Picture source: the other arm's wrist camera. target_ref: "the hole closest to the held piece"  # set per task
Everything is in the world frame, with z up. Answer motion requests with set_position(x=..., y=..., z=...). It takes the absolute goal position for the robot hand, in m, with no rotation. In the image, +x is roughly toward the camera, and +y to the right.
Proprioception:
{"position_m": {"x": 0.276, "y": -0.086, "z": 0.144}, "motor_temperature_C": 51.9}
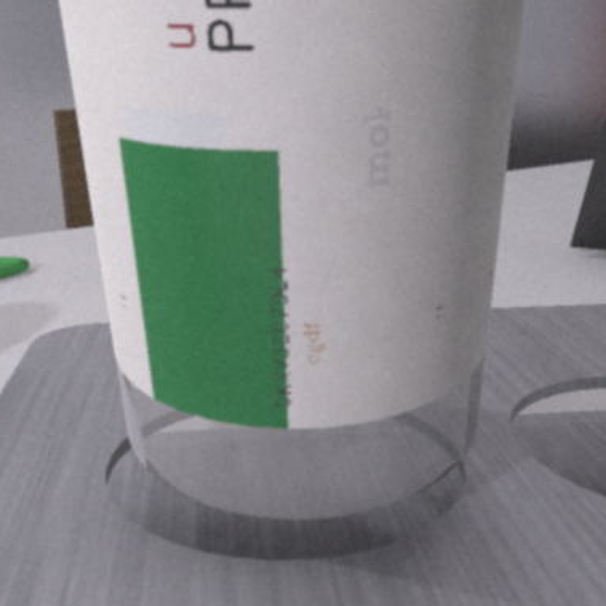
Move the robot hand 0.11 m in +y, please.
set_position(x=0.276, y=0.024, z=0.144)

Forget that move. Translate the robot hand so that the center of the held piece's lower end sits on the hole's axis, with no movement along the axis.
set_position(x=0.276, y=-0.089, z=0.144)
